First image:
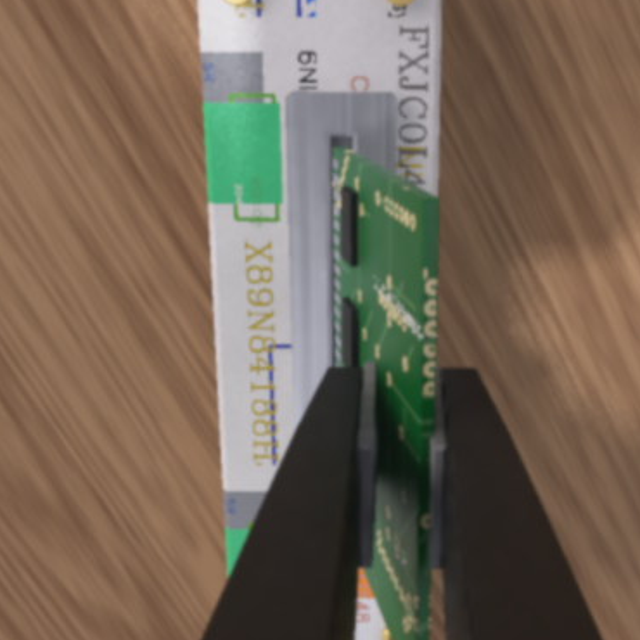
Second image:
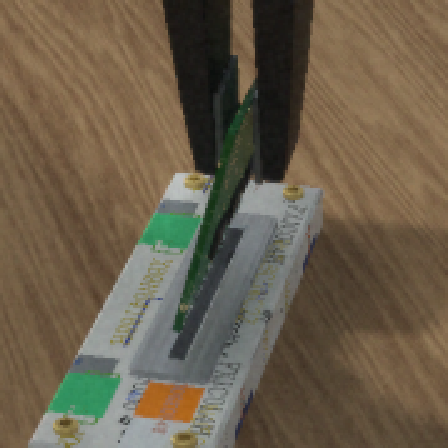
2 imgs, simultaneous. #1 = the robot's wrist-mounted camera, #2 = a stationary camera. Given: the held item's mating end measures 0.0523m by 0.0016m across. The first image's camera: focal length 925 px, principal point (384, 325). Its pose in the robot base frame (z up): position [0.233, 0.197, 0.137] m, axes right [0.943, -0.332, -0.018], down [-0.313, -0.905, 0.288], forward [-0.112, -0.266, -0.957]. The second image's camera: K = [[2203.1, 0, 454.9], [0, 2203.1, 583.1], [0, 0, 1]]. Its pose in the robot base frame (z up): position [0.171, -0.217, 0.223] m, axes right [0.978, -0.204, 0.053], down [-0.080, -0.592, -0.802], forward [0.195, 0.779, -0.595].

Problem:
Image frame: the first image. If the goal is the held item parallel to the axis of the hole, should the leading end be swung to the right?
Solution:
Yes

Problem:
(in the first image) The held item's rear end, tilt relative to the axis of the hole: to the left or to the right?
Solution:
Right
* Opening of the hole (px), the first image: (342, 326)
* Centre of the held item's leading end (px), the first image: (340, 336)
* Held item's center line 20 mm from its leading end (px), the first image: (373, 386)
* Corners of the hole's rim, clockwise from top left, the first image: (328, 136), (352, 136), (355, 495), (333, 495)
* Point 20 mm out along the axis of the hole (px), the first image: (333, 373)
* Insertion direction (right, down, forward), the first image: [0.02, -0.29, 0.96]
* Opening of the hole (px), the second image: (208, 288)
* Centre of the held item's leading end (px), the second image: (207, 265)
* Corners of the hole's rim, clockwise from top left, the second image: (229, 224), (245, 226), (183, 358), (166, 356)
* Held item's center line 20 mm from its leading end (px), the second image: (232, 177)
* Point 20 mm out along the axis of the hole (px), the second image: (206, 195)
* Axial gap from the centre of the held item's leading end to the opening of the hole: 5.0 mm
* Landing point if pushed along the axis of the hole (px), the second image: (208, 288)
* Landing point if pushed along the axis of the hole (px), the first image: (342, 326)

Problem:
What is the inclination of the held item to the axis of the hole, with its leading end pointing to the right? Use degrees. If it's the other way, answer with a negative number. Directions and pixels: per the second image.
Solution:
-14

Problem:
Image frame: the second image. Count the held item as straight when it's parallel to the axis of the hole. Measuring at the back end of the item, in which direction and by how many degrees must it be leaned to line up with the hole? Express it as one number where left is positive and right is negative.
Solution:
+14°
